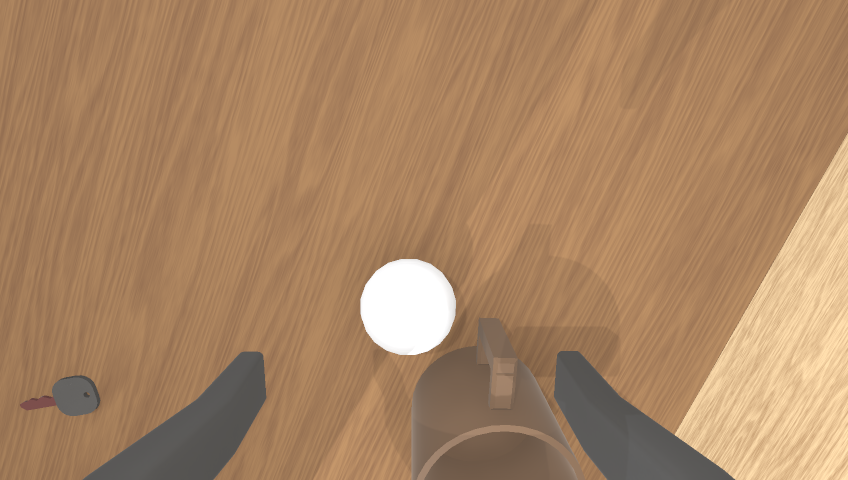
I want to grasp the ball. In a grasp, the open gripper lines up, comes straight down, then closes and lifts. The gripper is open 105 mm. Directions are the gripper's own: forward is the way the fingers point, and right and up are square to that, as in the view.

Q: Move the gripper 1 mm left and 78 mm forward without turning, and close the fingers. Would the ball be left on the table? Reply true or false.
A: true
